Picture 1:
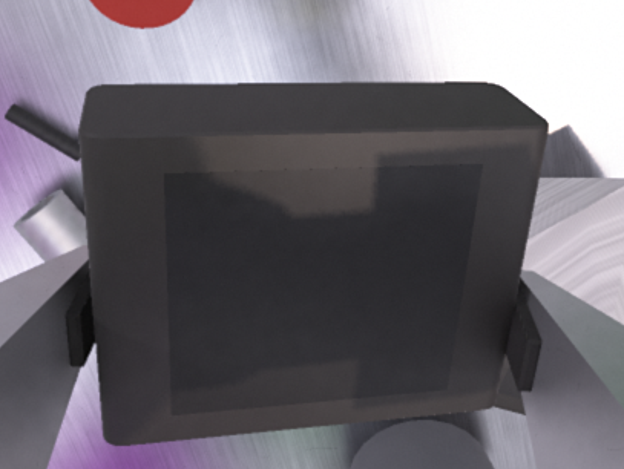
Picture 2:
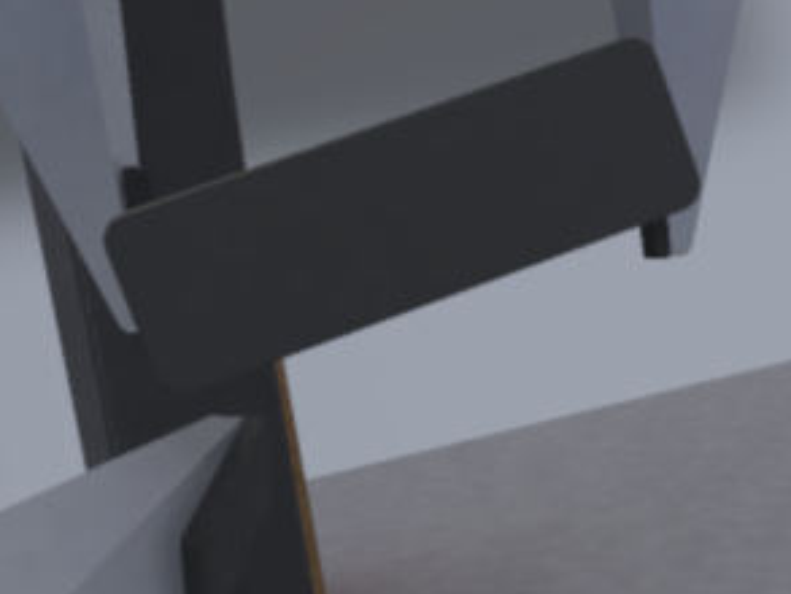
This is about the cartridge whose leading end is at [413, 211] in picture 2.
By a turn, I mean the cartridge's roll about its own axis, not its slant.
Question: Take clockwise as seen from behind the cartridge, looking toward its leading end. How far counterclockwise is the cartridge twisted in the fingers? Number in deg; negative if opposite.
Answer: -12

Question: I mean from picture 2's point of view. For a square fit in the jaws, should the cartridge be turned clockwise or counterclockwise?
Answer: clockwise

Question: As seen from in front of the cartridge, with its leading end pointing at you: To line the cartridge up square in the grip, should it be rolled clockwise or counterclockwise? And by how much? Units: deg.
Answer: clockwise, 12 deg
